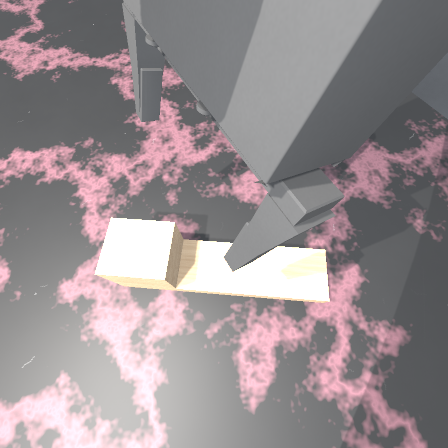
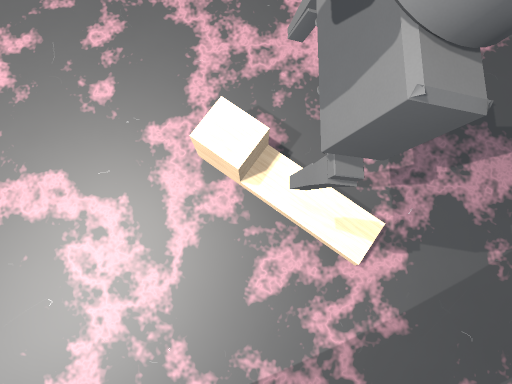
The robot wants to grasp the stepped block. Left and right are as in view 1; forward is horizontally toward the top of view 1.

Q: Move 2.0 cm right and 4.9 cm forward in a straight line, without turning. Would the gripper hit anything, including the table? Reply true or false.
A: false
